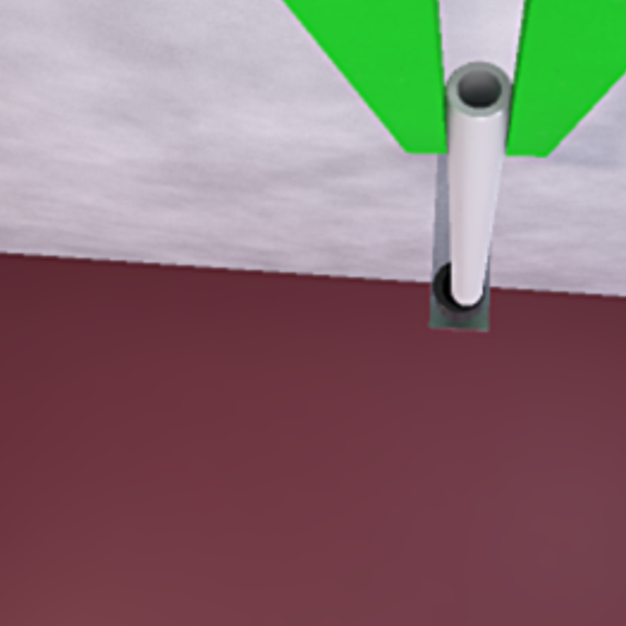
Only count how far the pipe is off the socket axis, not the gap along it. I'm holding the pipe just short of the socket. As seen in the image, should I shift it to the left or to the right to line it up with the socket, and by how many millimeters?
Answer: To the left, 3 mm
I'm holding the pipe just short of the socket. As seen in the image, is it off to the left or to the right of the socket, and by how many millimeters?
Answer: To the right, 3 mm
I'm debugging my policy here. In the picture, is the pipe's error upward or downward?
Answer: Downward
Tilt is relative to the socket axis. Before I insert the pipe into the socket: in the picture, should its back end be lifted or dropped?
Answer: Dropped
